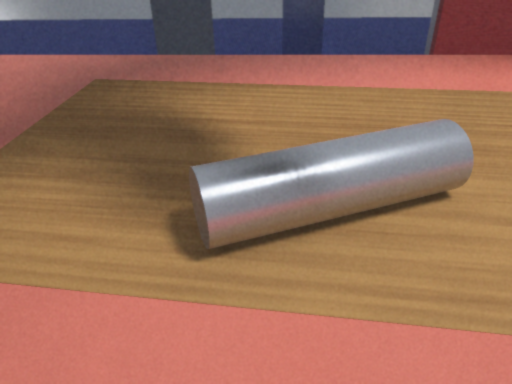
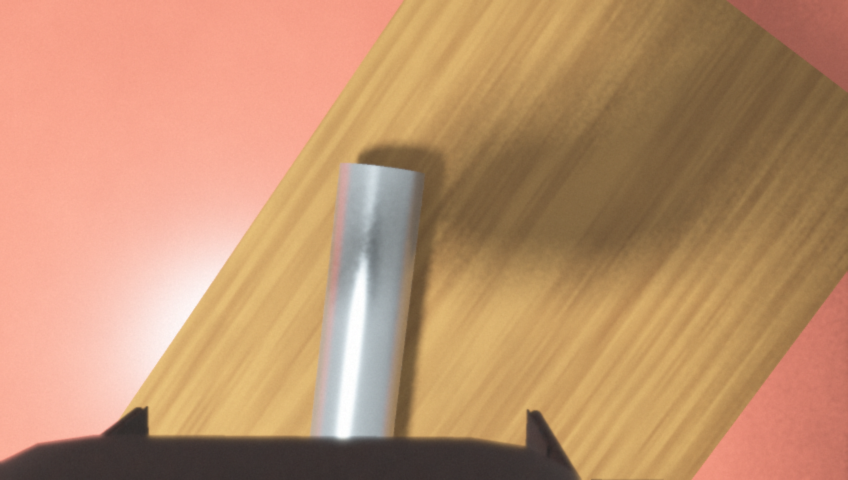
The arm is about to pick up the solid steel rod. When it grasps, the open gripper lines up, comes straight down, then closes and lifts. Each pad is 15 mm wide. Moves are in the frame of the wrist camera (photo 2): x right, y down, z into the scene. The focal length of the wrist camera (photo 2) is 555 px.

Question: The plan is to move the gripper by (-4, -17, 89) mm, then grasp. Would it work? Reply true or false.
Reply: false
